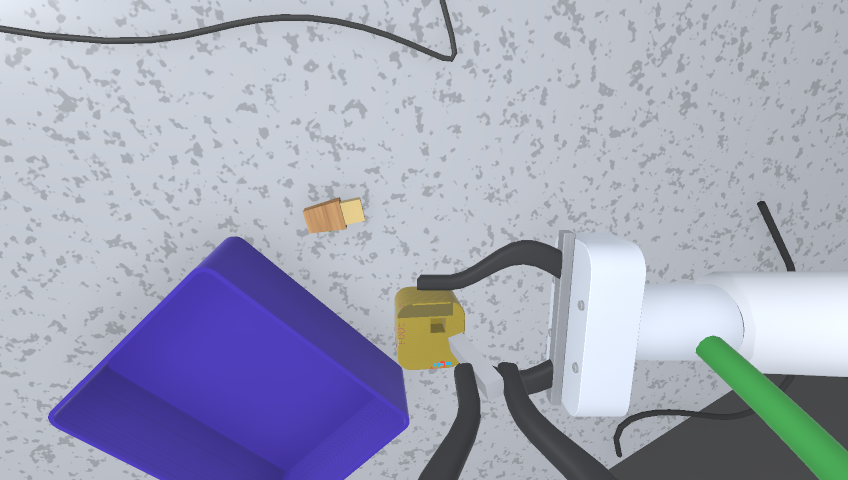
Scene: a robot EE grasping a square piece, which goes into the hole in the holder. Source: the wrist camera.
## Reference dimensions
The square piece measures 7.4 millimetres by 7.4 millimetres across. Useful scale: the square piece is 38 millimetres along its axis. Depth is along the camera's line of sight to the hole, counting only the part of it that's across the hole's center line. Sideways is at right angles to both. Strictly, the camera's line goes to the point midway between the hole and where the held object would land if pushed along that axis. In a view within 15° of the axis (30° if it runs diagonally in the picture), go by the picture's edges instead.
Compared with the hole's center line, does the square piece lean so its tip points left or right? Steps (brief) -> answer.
Tip at (456, 341)
30 mm back along its center line: (486, 377)
If it were straight, that would be at (473, 379)
The difference has a component of 12.6 px right
At about 2.54 px/mm, that's 12.6 / 2.54 = 5.0 mm
Its tail end leans asin(5.0 / 30) = 10° that way, so its tip points left
So: Left

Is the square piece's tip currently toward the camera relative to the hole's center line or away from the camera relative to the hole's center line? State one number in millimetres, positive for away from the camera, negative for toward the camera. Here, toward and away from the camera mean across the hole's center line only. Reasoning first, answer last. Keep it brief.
Tip at (456, 341), hole at (438, 325)
Gap along the axis ≈ 12.7 mm
Pushed straight in, it lands at (451, 329)
Its miss has a component of 8.7 px away from the camera
Scale that way ≈ 1.81 px/mm
Offset = 8.7 / 1.81 = 4.8 mm
So: 4.8

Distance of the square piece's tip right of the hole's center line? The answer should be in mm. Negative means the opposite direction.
5.2

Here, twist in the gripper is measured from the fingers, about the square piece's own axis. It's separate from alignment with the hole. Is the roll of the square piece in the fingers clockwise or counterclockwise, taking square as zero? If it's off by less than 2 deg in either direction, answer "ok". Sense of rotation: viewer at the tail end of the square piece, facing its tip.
Counterclockwise

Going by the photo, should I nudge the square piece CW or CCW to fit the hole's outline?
Nudge it 14° CW.

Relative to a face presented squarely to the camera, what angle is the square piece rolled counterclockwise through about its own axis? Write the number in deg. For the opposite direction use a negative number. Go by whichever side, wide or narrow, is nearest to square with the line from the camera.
-23
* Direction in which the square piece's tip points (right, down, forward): [-0.30, -0.20, 0.93]
